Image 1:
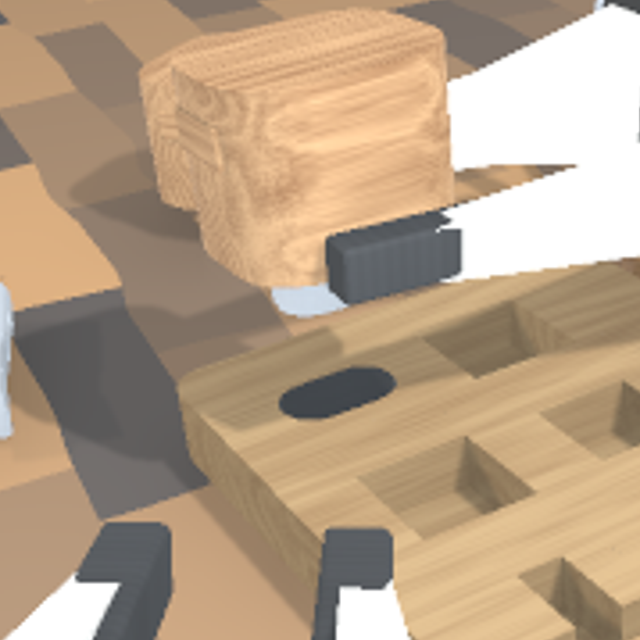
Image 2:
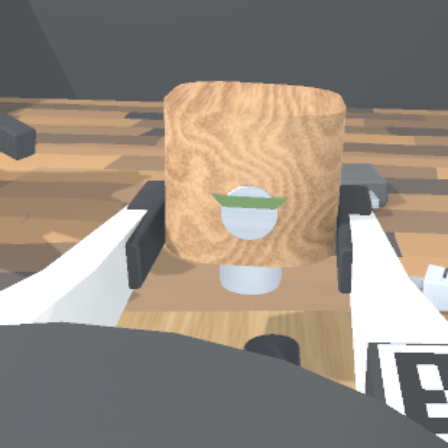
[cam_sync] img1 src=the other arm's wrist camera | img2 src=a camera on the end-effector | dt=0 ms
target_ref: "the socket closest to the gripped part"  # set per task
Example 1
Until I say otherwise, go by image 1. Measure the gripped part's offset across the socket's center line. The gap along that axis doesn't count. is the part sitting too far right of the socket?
yes

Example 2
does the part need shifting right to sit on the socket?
no

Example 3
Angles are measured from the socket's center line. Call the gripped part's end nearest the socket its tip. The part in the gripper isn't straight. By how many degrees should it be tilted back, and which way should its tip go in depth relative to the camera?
2.3°, tip away from the camera

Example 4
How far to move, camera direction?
4.2 mm away from the camera.

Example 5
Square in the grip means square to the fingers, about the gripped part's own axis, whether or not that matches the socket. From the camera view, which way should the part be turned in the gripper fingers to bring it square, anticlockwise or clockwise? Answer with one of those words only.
clockwise

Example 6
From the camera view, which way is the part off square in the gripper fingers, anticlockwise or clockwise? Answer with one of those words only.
anticlockwise

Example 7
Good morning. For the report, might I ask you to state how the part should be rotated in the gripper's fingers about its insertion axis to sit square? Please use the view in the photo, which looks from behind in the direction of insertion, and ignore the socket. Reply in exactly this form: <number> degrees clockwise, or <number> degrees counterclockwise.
2.3 degrees clockwise
